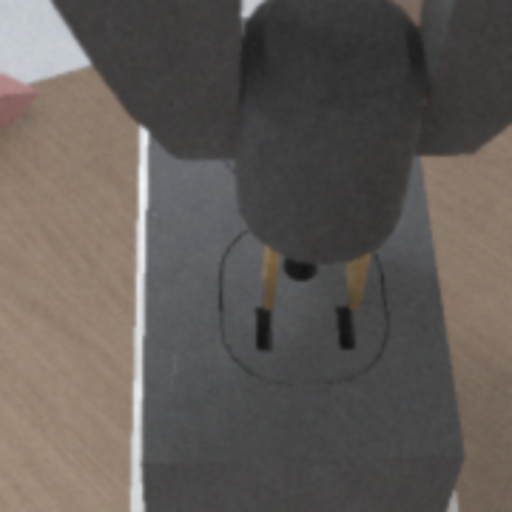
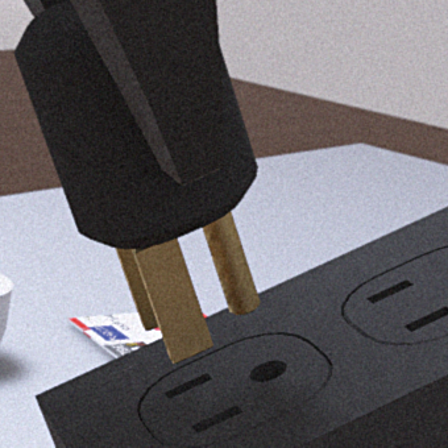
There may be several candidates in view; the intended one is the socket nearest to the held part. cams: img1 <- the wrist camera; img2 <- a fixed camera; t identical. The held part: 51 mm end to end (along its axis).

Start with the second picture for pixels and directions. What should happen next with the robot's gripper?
It's lined up and straight, so push it straight in.
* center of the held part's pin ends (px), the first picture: [308, 262]
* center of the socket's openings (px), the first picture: [302, 298]
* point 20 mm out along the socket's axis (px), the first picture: [310, 229]
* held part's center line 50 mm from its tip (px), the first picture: [335, 47]
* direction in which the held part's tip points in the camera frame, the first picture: [-0.04, 0.71, 0.71]
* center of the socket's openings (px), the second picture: [233, 387]
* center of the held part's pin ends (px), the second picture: [209, 324]
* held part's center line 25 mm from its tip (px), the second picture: [158, 172]
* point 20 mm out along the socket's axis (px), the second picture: [192, 270]
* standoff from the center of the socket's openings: 11.1 mm
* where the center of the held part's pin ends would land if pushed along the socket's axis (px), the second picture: [232, 388]
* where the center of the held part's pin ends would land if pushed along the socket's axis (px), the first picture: [304, 299]
